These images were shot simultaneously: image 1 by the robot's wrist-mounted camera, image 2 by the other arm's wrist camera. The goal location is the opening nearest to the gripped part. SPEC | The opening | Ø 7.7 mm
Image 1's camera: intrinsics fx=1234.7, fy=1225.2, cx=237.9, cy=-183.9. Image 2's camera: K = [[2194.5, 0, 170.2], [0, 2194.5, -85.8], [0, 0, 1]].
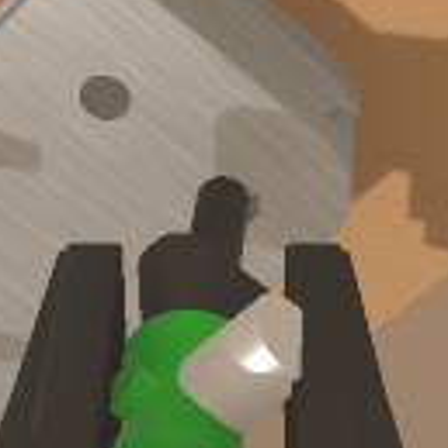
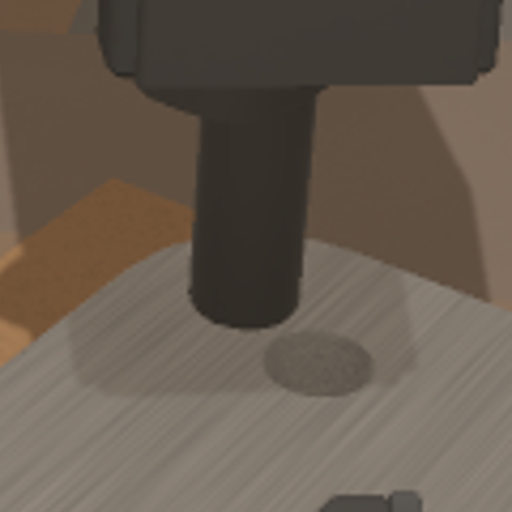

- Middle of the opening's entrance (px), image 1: (234, 203)
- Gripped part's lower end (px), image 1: (223, 196)
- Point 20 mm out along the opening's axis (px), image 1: (215, 298)
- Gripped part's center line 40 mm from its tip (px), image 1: (184, 425)
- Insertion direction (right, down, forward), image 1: [0.12, -0.34, 0.93]
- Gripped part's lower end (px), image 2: (243, 300)
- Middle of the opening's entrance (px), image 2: (318, 363)
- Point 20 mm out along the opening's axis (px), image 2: (338, 109)
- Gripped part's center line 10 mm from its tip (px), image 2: (253, 169)
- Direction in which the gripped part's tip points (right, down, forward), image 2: [-0.05, 0.92, 0.39]
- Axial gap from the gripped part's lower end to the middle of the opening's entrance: 6.0 mm
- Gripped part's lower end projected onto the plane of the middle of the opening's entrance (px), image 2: (239, 374)
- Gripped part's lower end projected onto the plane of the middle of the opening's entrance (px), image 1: (229, 171)
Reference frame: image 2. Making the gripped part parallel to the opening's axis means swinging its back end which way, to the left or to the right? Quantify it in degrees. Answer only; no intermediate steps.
Left, 0.6 degrees
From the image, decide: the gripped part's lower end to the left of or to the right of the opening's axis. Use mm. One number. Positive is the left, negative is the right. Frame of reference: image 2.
5.3
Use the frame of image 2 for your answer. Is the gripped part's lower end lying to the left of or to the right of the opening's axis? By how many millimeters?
Left, 5.3 mm
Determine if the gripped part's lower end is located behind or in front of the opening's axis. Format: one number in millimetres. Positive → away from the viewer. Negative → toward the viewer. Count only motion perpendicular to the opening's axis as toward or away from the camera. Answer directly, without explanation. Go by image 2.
-2.0
